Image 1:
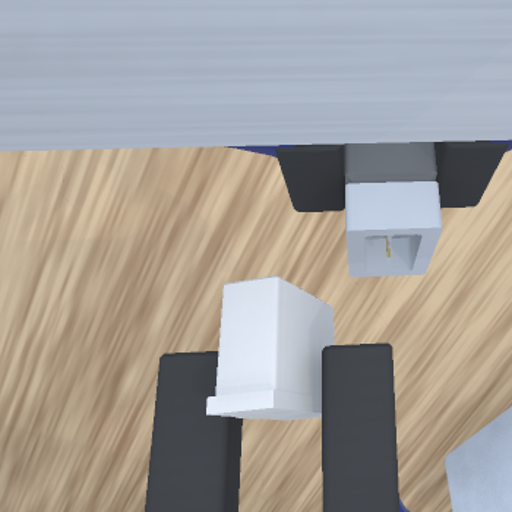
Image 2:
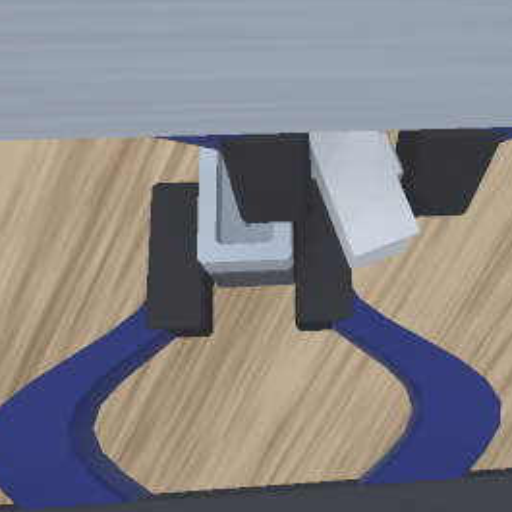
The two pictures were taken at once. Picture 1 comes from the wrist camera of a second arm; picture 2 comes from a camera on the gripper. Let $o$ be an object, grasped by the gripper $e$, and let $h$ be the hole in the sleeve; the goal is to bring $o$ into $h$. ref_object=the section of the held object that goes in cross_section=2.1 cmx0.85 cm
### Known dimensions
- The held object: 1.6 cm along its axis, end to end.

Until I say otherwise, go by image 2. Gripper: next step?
Roll the object 19° clockwise, as seen from its tail end. Move the object 16 mm left and 8 mm to the far side. Then push it straight in.
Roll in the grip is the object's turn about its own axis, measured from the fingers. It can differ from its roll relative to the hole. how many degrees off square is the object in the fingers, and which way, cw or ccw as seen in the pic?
19° ccw
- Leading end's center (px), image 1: [283, 296]
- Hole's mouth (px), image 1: [390, 255]
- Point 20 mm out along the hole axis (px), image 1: [397, 381]
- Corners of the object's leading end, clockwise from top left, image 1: [221, 283], [278, 274], [335, 306], [288, 313]
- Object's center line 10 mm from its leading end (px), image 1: [282, 365]
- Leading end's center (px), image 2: [352, 197]
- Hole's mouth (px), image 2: [244, 179]
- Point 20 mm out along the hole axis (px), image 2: [229, 132]
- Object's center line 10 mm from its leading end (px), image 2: [354, 179]
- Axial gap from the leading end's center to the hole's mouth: 8 mm
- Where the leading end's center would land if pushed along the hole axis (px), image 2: [350, 211]
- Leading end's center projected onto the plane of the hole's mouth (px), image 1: [285, 248]
